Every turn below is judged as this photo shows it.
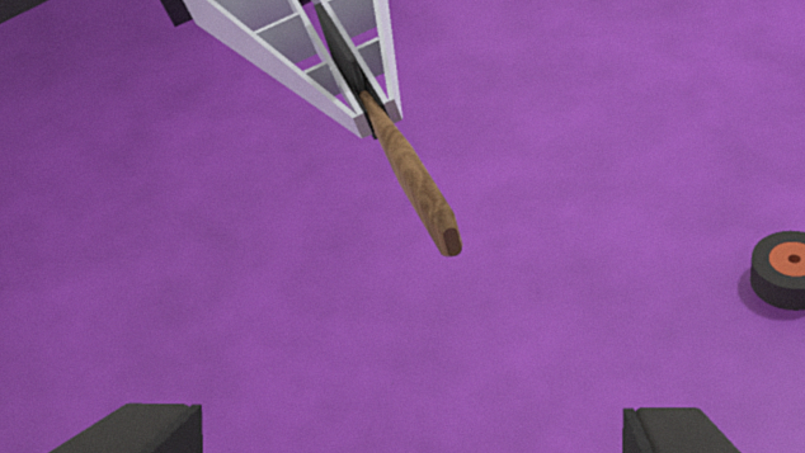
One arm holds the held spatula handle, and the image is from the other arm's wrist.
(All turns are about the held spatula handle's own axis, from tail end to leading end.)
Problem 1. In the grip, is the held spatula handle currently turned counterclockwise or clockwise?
clockwise

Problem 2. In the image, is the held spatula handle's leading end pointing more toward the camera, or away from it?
toward

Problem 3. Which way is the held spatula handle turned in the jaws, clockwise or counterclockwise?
clockwise
